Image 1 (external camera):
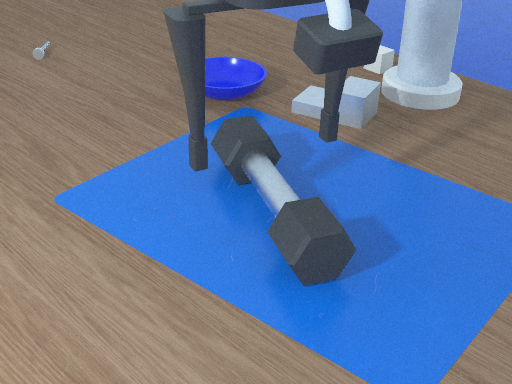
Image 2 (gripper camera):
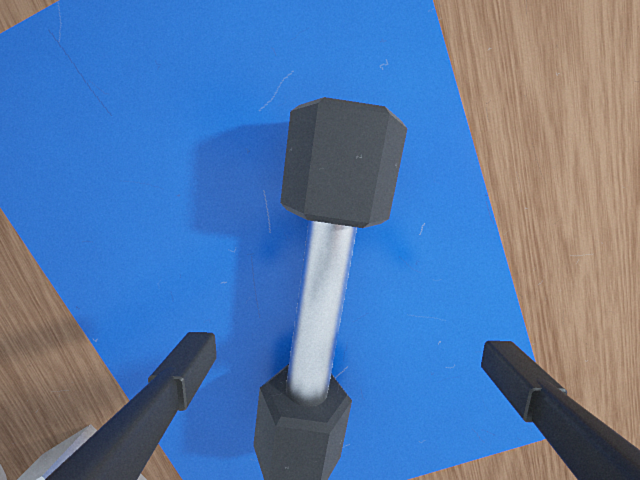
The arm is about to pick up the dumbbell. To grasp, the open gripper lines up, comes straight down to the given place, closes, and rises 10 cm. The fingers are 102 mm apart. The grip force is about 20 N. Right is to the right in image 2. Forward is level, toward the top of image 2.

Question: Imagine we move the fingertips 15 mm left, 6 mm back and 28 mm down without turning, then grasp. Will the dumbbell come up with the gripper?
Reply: No.

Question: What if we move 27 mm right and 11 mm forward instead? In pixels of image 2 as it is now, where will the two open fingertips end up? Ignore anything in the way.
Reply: [284, 320] and [558, 328]

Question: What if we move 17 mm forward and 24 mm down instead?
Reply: [233, 281] and [458, 287]

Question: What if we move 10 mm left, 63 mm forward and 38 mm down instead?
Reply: [214, 177] and [433, 182]
